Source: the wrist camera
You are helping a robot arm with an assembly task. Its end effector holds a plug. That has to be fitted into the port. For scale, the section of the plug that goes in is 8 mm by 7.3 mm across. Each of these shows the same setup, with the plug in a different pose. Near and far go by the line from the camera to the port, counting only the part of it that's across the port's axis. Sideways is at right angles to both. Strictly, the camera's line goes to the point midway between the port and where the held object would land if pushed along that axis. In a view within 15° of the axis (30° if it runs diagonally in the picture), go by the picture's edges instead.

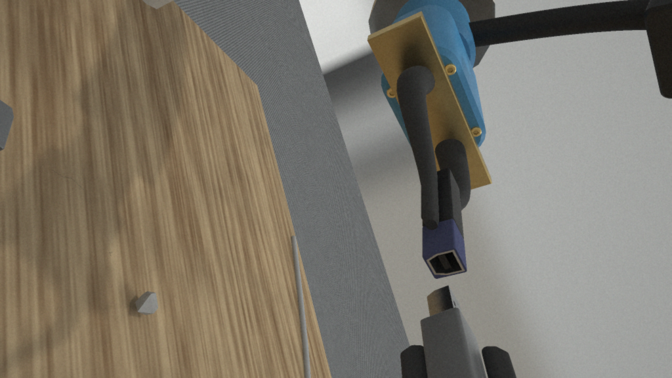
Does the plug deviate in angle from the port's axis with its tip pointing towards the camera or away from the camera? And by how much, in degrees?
away, 8°

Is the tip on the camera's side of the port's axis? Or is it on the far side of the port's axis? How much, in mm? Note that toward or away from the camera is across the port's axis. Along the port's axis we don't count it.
far side, 0.9 mm

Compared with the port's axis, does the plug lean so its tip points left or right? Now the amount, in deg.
left, 6°

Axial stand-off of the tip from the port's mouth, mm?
12.6 mm

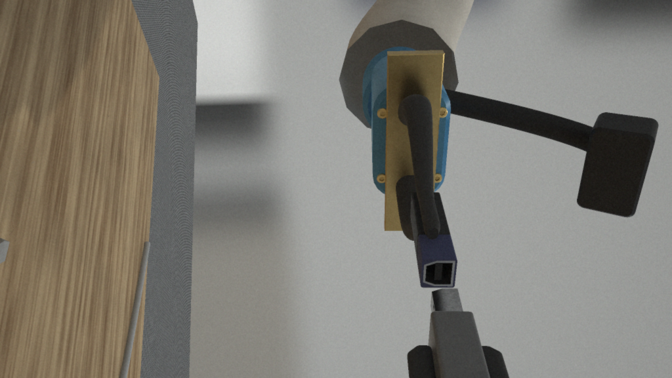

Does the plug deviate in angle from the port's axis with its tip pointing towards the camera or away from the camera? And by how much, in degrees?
0°

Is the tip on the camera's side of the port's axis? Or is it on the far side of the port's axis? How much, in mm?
0.0 mm

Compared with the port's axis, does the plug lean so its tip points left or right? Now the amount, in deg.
0°

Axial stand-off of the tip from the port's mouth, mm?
11.1 mm

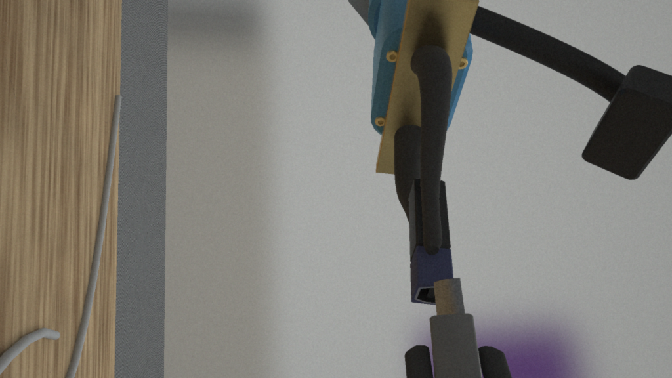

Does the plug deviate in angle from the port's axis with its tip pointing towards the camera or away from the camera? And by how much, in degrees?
towards, 1°

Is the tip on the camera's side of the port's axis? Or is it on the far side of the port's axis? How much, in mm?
camera's side, 6.0 mm

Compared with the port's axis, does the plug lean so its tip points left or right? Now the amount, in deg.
left, 2°

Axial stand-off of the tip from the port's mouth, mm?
0.3 mm

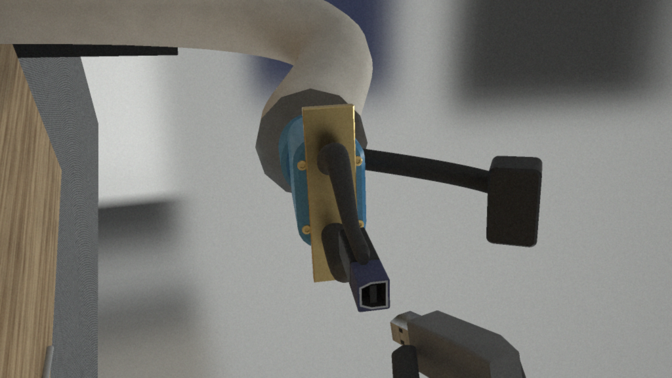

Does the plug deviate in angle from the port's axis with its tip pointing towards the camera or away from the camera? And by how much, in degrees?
away, 10°

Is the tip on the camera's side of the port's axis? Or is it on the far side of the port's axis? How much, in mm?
far side, 2.8 mm

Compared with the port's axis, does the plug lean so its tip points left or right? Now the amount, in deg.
left, 23°

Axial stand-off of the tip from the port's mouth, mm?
16.2 mm

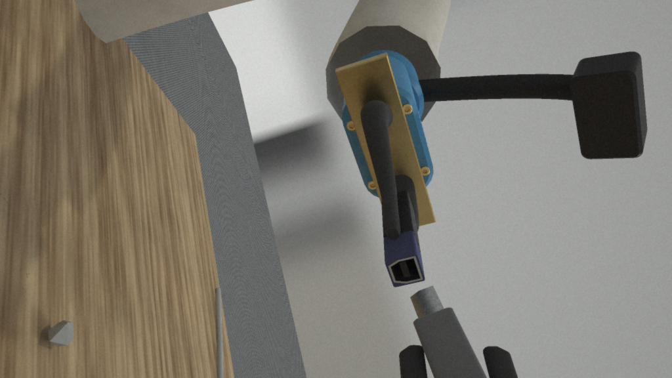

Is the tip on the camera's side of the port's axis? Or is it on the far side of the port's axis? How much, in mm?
camera's side, 2.1 mm

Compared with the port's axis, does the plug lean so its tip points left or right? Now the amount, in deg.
left, 11°

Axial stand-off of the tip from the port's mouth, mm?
15.8 mm

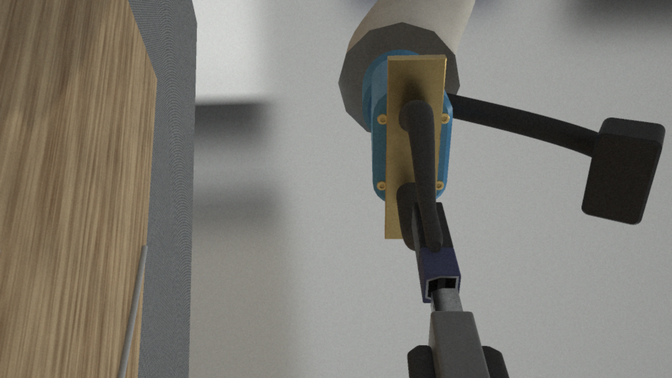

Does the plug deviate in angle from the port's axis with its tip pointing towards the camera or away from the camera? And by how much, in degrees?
0°

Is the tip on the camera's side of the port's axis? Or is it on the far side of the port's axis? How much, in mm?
camera's side, 0.1 mm

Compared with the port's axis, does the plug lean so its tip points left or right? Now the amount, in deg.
0°

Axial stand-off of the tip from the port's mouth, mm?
4.1 mm

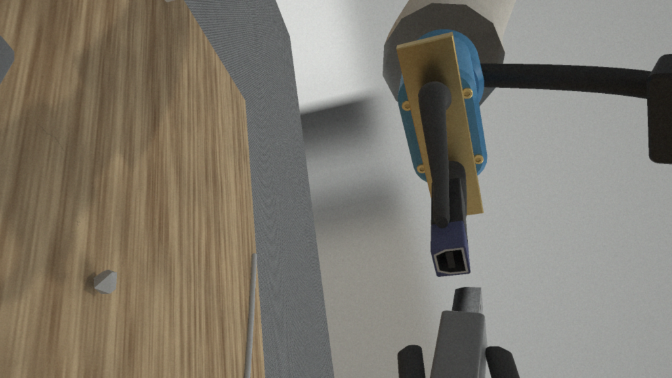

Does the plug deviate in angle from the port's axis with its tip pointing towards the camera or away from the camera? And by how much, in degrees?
towards, 1°

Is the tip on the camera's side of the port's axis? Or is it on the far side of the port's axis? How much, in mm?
far side, 1.3 mm

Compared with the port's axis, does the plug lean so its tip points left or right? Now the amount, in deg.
right, 8°

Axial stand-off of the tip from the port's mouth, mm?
13.9 mm
